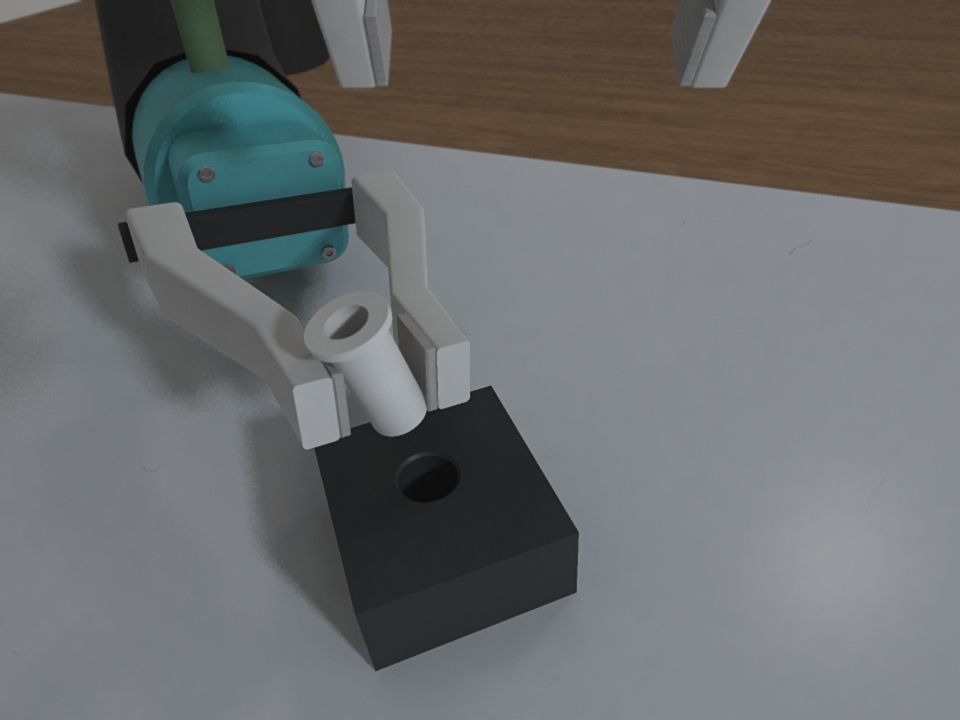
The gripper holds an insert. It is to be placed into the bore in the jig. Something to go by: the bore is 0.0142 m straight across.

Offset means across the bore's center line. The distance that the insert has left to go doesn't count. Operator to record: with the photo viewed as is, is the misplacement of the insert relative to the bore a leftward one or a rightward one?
Leftward
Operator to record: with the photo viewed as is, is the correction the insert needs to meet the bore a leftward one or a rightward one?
Rightward
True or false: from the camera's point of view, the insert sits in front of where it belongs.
False
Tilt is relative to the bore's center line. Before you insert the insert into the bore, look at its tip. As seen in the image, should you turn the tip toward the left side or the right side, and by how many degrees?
The left side, 13 degrees
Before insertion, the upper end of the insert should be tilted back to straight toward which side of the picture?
Right
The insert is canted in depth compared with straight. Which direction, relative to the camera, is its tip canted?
Away from the camera
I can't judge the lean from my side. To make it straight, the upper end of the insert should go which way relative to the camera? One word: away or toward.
away
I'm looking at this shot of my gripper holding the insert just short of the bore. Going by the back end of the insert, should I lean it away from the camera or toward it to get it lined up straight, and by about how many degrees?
Away from the camera, 3°
